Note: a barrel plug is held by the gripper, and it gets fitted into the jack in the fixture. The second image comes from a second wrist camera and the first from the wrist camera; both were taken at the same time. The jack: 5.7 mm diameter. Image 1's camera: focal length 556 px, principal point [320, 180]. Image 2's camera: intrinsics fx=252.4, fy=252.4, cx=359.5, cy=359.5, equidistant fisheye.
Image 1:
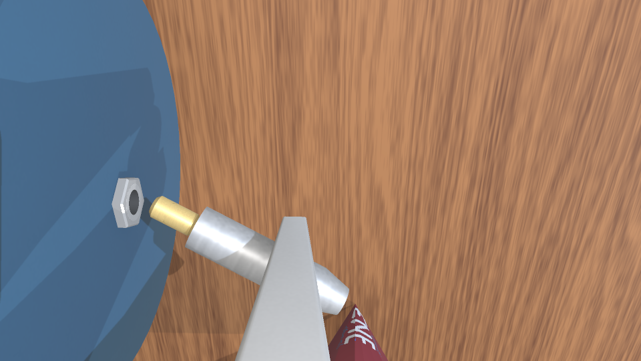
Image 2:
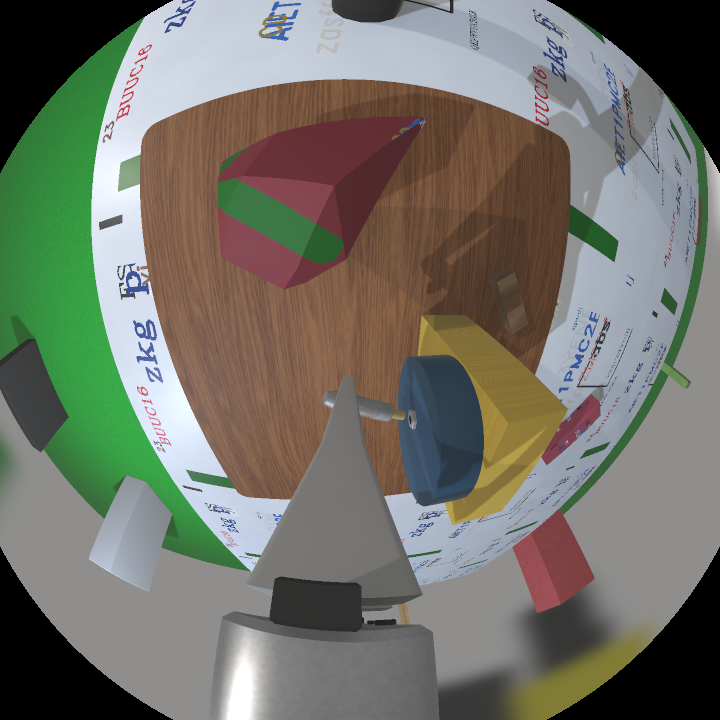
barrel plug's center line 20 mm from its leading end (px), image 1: [231, 244]
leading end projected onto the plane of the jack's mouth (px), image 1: [138, 204]
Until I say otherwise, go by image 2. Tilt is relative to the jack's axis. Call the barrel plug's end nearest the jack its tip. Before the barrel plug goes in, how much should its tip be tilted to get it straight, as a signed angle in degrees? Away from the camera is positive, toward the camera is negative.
-24°
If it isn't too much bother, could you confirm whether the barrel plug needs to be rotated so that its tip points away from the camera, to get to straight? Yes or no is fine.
No
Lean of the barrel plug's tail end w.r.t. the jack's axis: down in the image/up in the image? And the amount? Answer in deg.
14° up
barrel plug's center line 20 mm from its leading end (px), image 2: [374, 409]
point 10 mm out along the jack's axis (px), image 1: [177, 203]
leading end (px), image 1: [153, 204]
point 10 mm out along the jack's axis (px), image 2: [393, 420]
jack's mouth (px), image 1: [134, 202]
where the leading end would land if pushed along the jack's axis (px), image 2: [409, 415]
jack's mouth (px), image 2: [410, 419]
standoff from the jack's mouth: 3.6 mm
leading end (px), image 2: [403, 415]
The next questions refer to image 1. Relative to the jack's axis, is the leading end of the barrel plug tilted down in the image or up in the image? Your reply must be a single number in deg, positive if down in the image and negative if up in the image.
-26
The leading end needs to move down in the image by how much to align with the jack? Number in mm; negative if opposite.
-0.4
